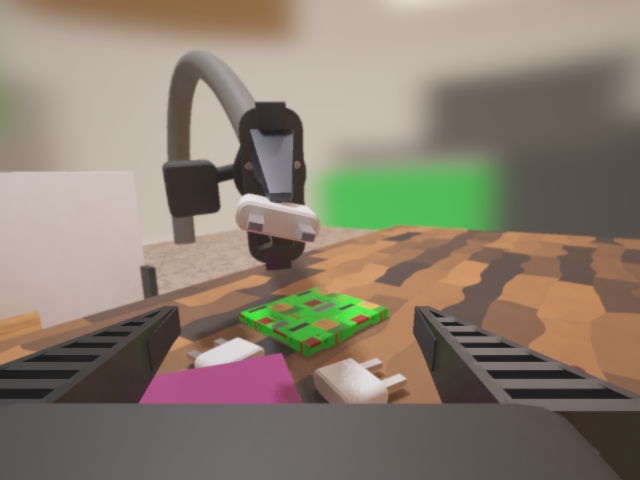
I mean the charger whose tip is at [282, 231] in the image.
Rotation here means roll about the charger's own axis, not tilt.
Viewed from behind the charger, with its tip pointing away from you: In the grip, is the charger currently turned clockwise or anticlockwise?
anticlockwise
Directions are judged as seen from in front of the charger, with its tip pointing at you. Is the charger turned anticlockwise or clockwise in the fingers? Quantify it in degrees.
15° clockwise
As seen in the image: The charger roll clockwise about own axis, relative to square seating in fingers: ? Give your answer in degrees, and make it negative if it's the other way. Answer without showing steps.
+15
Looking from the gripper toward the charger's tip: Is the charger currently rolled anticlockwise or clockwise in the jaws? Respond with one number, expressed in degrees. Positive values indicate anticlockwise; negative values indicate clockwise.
+15
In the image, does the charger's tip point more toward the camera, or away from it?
toward
